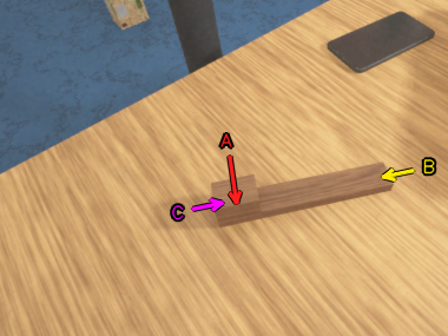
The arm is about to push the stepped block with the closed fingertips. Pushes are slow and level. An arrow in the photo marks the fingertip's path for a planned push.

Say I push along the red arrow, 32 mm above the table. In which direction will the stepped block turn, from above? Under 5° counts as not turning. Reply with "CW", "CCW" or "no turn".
CCW
